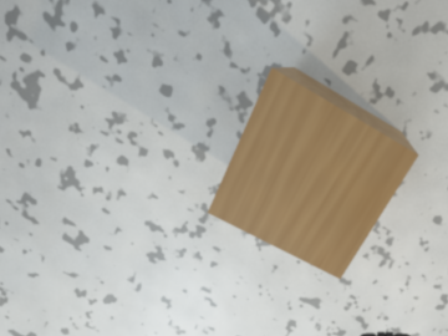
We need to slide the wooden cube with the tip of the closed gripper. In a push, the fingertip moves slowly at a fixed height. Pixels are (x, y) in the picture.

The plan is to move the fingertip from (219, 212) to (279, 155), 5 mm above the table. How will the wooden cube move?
It slides, and turns clockwise by about 30° (seen from above).
